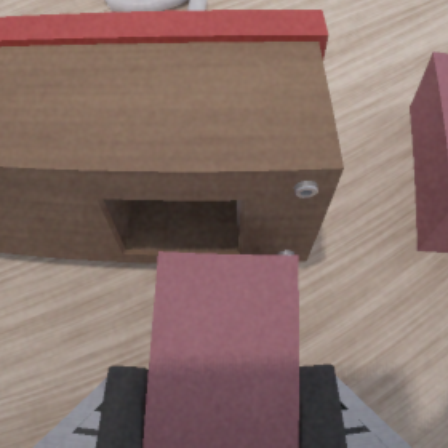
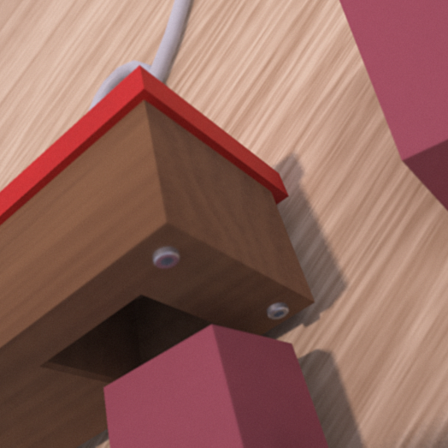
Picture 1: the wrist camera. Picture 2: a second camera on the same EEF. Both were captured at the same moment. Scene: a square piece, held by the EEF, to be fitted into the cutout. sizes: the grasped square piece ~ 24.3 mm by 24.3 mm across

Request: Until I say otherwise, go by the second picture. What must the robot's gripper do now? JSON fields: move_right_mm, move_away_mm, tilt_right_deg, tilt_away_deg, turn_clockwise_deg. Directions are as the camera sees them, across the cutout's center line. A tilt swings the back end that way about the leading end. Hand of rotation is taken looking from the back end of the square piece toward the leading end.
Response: {"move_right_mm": -10.2, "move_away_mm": 3.4, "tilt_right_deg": -2, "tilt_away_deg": -6, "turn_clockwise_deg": 0}
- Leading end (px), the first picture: [227, 270]
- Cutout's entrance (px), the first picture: [176, 231]
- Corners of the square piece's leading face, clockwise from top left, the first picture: [158, 251], [298, 254], [282, 283], [171, 280]
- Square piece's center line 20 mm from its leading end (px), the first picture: [223, 370]
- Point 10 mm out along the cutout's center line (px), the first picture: [174, 278]
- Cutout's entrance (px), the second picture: [142, 349]
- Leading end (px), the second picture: [202, 364]
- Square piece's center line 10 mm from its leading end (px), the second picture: [216, 425]
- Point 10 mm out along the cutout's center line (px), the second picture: [148, 404]
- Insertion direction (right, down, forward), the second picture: [-0.21, -0.65, 0.73]
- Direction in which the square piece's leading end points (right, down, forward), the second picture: [-0.25, -0.72, 0.64]
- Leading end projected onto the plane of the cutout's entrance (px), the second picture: [195, 328]
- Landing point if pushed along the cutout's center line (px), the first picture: [227, 239]

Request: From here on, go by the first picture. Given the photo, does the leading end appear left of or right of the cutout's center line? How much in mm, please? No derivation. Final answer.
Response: 10.2 mm right

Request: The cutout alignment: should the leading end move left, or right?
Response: Left
